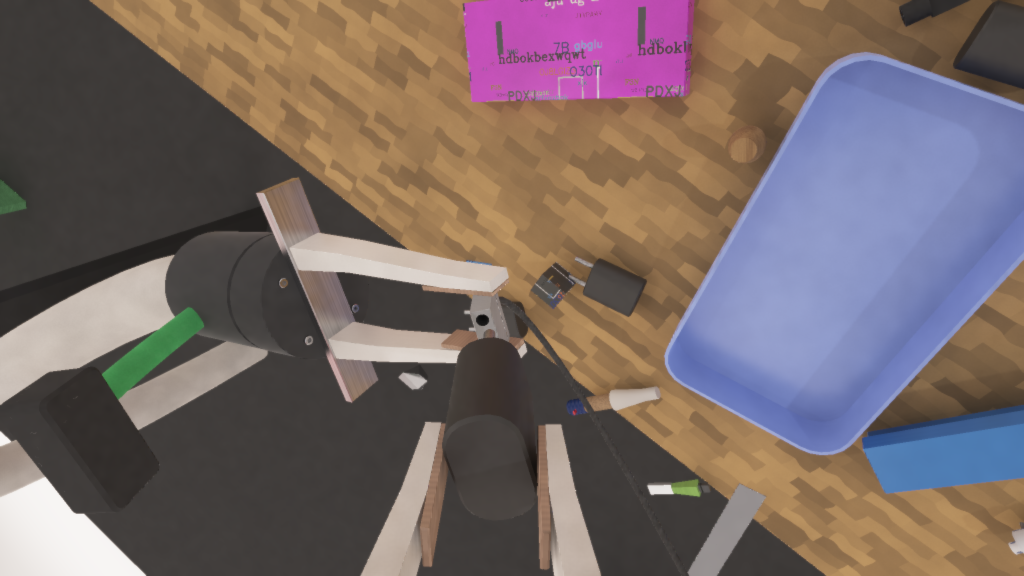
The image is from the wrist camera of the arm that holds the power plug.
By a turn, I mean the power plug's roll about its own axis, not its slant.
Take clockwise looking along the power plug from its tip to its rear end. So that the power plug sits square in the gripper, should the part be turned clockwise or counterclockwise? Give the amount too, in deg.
counterclockwise, 15 degrees
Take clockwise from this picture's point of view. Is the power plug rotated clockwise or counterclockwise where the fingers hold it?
counterclockwise
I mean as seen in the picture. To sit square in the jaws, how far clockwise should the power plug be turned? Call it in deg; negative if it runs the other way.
+15
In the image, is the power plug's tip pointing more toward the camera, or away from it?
away
